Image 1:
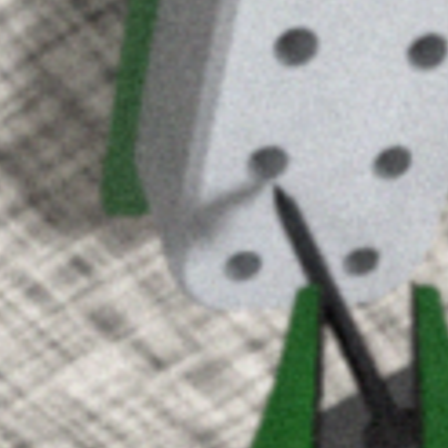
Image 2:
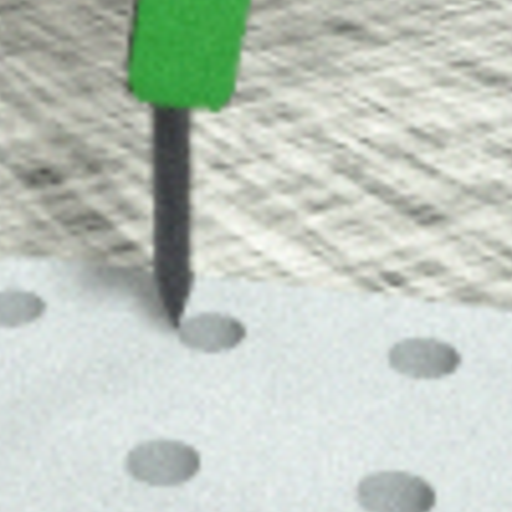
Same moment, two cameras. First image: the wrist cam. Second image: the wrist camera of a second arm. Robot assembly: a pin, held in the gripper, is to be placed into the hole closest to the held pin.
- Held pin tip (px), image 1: (275, 184)
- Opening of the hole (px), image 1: (267, 163)
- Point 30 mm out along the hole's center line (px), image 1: (333, 313)
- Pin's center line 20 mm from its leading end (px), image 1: (320, 280)
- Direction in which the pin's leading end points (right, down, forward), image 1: [-0.34, -0.70, 0.64]
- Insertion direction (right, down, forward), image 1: [-0.32, -0.70, 0.64]
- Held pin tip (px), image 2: (175, 328)
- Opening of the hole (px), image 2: (210, 332)
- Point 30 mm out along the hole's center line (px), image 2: (208, 30)
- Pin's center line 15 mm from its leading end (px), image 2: (172, 186)
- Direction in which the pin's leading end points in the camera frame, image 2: [0.07, 0.82, 0.57]
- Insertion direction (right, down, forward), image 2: [0.07, 0.83, 0.55]
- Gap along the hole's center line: 1.0 mm
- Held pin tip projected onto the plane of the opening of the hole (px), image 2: (175, 337)
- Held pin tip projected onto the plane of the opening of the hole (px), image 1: (273, 180)
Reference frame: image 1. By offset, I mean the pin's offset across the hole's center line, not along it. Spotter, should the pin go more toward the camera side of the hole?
Yes
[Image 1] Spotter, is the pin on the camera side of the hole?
No
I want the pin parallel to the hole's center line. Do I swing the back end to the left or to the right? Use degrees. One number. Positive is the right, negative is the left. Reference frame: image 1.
-1
